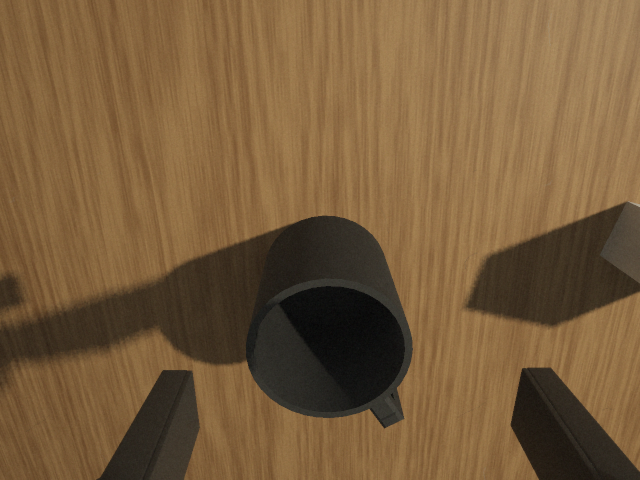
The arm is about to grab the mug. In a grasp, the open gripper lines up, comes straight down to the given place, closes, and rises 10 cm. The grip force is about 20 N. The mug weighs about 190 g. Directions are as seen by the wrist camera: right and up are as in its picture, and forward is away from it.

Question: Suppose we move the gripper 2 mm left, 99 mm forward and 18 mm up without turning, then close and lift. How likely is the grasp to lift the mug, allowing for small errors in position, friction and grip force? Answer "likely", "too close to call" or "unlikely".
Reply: too close to call

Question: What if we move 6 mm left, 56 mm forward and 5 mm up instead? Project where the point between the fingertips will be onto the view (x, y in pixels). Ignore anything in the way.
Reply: (329, 333)

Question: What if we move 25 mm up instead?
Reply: (356, 297)

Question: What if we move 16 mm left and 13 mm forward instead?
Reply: (294, 383)

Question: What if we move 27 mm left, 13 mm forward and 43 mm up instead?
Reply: (256, 229)

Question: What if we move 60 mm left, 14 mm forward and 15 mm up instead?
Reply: (140, 326)

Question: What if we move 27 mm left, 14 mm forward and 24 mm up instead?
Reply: (256, 294)

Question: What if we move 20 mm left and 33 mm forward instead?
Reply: (286, 362)
